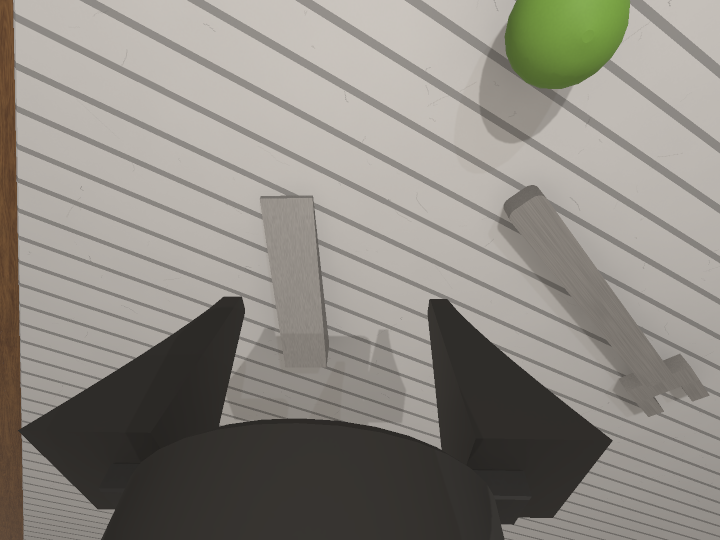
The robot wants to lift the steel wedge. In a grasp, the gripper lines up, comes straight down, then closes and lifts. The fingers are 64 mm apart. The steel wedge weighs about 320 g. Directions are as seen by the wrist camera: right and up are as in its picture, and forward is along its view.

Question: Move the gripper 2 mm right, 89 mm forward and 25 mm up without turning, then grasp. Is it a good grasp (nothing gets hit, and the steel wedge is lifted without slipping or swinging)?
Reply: No

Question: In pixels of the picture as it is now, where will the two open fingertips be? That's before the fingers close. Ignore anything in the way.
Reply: (294, 247) and (404, 248)
